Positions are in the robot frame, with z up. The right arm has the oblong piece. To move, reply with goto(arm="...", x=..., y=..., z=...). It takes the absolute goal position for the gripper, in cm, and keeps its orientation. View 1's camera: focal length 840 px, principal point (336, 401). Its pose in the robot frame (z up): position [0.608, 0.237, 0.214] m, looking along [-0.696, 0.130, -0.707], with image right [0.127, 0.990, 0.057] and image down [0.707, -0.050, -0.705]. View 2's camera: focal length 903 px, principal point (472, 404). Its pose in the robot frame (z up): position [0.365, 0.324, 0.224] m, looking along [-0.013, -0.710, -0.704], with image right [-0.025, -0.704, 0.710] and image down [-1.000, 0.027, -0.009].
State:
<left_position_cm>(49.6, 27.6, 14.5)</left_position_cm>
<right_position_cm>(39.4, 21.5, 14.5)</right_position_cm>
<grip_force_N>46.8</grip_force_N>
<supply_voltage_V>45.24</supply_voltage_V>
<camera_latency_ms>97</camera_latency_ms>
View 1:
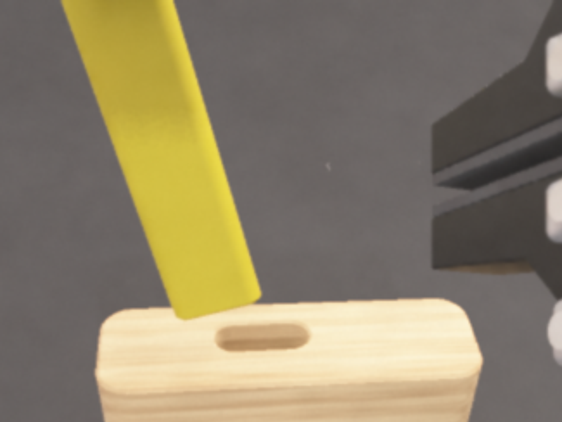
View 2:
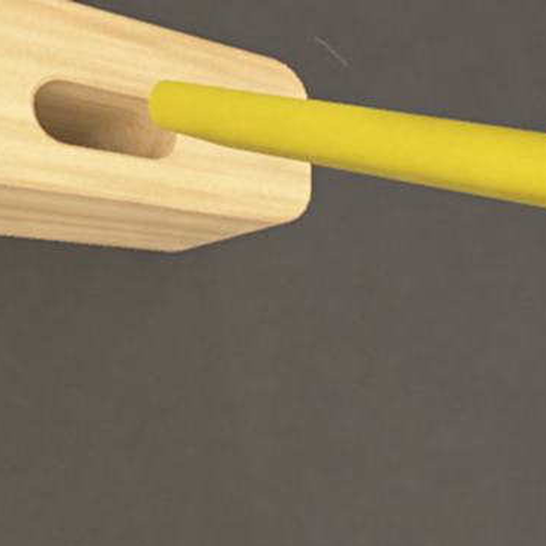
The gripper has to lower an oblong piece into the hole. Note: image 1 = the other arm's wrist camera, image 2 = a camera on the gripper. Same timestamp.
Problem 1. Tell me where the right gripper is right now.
(39.4, 21.5, 14.5)
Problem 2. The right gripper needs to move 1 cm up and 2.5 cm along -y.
goto(arm="right", x=39.4, y=19.0, z=15.5)
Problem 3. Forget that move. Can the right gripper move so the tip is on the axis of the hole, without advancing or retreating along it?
goto(arm="right", x=39.3, y=22.7, z=14.5)
